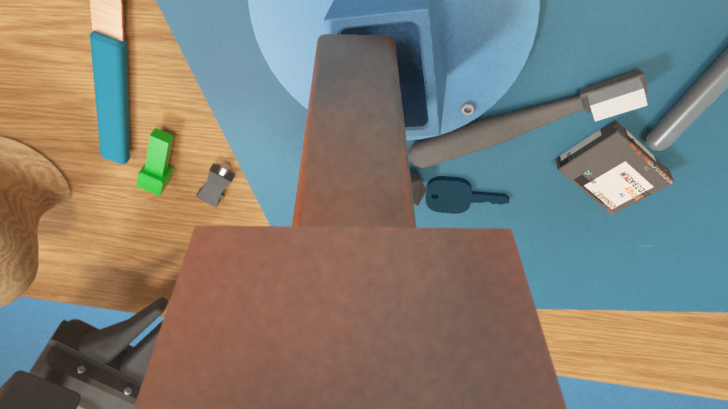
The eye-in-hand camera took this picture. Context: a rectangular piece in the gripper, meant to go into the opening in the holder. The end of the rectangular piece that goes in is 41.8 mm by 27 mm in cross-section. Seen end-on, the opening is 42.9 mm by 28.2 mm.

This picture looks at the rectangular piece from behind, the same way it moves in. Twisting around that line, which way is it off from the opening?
Clockwise.

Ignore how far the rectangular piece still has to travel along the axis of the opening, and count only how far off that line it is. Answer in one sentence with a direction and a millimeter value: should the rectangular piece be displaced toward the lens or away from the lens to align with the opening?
It should be displaced 4.2 mm toward the lens.

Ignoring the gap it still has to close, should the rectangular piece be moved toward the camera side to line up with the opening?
Yes

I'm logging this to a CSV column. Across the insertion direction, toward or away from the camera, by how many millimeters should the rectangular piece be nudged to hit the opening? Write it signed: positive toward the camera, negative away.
4.2

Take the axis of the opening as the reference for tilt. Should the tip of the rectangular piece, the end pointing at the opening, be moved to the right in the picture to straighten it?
Yes

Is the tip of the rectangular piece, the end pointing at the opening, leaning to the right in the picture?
No

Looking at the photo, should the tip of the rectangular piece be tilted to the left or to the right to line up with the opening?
To the right.

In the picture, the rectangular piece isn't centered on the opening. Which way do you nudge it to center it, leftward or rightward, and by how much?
Rightward, 10.2 mm

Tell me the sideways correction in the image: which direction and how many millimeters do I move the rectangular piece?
Right, 10.2 mm

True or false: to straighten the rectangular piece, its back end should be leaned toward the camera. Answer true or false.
false

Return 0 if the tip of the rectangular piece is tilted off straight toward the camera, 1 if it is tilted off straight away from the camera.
1
